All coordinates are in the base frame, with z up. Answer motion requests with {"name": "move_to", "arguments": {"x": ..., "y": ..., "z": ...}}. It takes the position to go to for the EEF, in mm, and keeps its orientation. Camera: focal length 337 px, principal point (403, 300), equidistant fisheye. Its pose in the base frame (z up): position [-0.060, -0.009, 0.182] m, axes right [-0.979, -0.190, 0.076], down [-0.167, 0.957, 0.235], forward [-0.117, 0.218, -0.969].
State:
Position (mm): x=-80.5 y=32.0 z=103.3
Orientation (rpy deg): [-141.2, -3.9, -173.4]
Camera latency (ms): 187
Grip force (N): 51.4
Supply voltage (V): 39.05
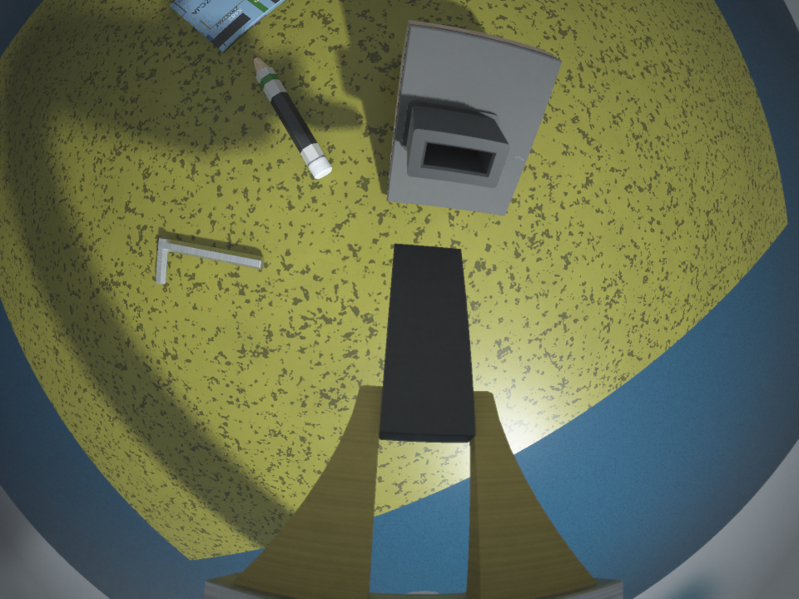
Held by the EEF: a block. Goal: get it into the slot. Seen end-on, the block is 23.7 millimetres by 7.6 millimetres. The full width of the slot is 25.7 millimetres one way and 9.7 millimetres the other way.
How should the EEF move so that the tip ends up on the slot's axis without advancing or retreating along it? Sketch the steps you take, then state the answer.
Now at x=-80.5 y=32.0 z=103.3
Move by x=-7.8 y=-19.6 z=15.2
x: -80.5 - 7.8 = -88.3
y: 32.0 - 19.6 = 12.4
z: 103.3 + 15.2 = 118.5
Answer: {"name": "move_to", "arguments": {"x": -88.3, "y": 12.4, "z": 118.5}}
